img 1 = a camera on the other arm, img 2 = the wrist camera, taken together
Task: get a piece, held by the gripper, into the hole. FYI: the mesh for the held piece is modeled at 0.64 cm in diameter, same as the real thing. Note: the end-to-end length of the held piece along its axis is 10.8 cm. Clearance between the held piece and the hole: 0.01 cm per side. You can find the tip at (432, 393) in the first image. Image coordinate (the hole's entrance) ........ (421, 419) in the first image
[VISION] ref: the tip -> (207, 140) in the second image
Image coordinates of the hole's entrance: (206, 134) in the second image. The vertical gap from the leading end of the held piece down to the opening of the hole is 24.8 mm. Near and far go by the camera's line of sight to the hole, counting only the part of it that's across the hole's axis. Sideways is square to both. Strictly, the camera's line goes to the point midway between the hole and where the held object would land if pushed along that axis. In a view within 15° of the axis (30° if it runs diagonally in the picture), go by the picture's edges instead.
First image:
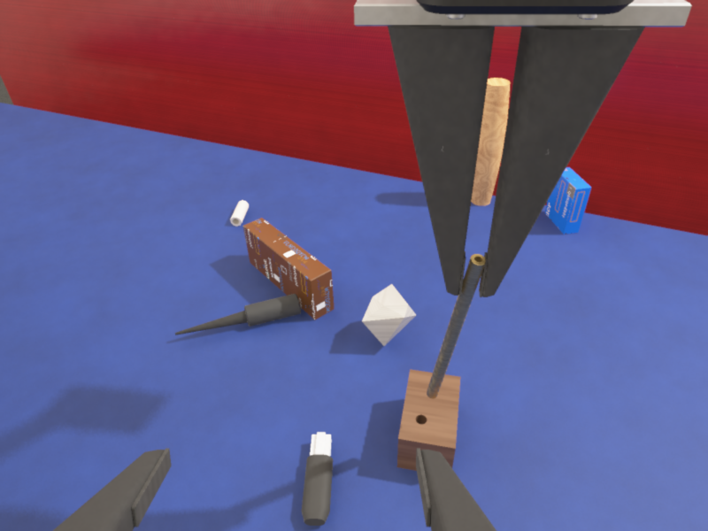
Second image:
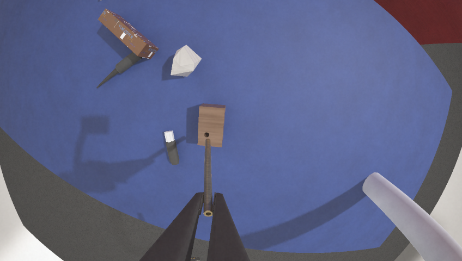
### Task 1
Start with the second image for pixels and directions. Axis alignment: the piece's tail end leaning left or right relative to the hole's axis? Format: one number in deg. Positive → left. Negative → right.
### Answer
-9
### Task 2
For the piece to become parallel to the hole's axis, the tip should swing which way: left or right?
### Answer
right
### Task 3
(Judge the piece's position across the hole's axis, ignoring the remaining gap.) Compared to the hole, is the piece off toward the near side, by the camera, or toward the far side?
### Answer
Toward the near side, 2.0 mm.
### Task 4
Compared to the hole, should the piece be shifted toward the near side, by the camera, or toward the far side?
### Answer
Toward the far side, 2.0 mm.
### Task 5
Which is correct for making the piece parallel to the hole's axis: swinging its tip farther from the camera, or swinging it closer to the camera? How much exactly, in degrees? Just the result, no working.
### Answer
farther, 5 deg
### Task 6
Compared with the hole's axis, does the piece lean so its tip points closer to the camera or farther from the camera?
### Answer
closer
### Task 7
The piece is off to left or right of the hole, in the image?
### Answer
Right
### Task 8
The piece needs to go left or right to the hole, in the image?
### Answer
Left
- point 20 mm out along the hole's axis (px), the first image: (423, 398)
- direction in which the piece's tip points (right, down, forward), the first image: [-0.07, 0.69, 0.73]
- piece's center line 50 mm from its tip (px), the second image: (207, 165)
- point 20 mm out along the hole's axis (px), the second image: (204, 139)
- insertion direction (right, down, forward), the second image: [0.00, -0.26, 0.96]
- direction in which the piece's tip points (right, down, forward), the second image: [-0.11, -0.39, 0.91]
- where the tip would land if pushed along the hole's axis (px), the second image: (210, 134)
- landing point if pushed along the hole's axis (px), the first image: (429, 420)
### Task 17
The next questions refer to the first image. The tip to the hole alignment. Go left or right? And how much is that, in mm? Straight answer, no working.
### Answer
left, 4.7 mm
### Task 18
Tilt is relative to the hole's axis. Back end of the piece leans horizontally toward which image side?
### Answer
Right
